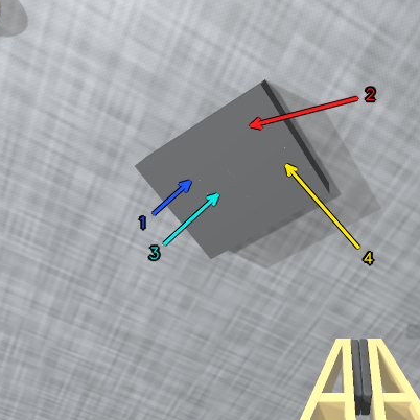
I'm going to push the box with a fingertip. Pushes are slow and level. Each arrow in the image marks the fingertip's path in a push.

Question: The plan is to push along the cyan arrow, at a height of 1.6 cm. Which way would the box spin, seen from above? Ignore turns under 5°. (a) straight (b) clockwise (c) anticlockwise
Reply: a
